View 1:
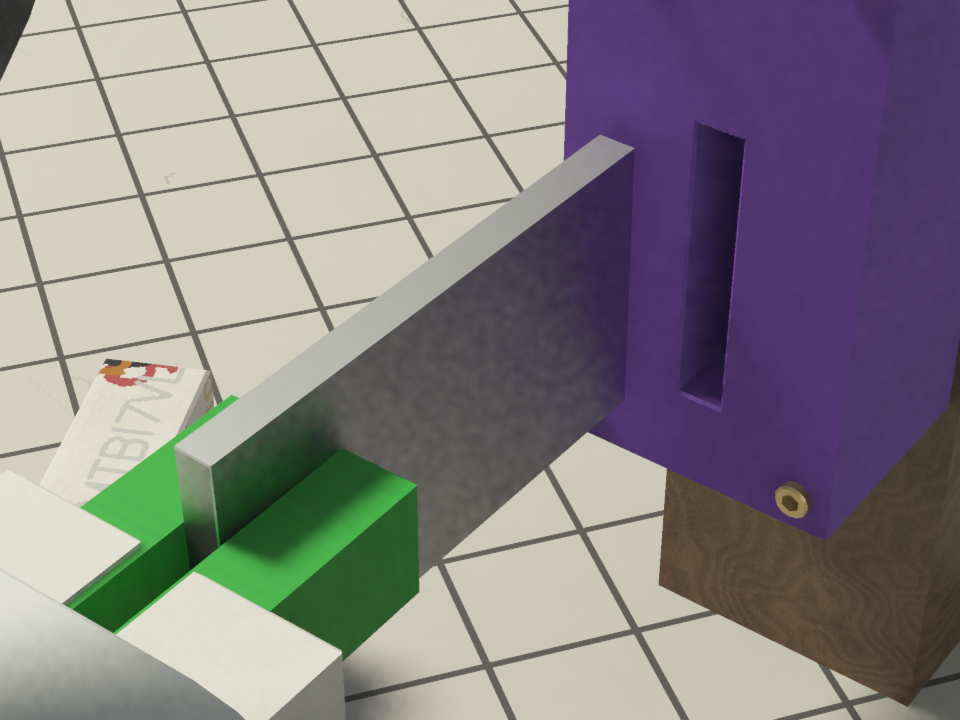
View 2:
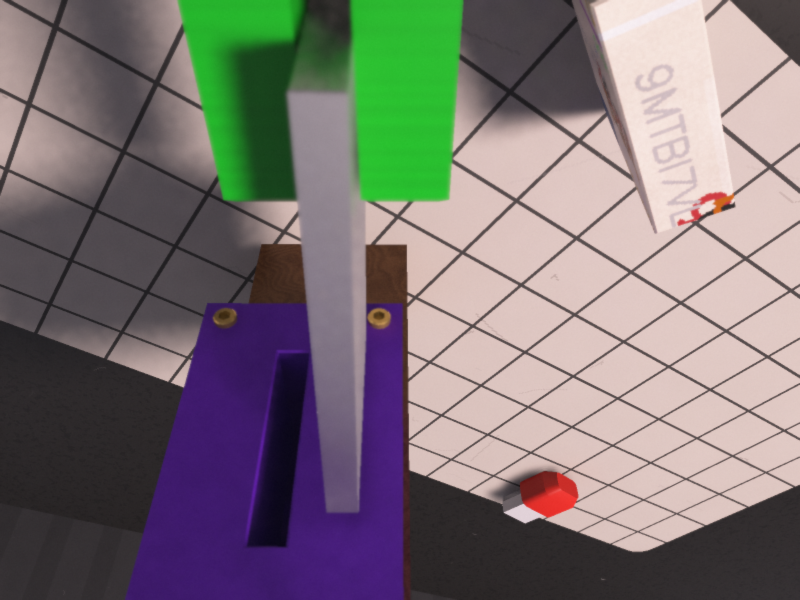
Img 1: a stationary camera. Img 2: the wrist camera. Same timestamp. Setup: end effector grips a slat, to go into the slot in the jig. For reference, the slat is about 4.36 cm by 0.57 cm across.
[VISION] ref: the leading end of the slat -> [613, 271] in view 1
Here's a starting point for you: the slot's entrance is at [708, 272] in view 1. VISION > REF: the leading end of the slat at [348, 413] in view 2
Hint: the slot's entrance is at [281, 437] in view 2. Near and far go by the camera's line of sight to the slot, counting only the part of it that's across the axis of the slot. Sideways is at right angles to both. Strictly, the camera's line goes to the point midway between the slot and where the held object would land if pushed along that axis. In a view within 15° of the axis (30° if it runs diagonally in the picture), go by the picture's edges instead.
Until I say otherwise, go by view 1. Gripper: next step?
Shift the slat 9 mm down in the image and 11 mm towards the camera. Then push it straight in.
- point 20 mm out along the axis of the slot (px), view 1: [628, 342]
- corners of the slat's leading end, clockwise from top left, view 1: [600, 133], [635, 147], [625, 398], [594, 384]
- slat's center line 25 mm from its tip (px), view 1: [505, 358]
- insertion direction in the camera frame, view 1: [0.59, -0.49, 0.64]
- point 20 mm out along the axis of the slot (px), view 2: [267, 377]
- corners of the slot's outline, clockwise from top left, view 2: [278, 351], [309, 351], [285, 545], [246, 545]
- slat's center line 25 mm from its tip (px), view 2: [345, 330]
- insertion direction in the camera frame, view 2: [0.00, 0.70, 0.72]
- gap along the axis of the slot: 3 mm
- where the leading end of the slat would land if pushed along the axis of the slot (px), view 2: [349, 421]
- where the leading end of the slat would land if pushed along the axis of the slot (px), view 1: [625, 262]
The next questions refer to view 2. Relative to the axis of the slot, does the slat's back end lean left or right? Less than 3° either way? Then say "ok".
ok
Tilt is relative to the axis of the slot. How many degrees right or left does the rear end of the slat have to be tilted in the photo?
2° left.
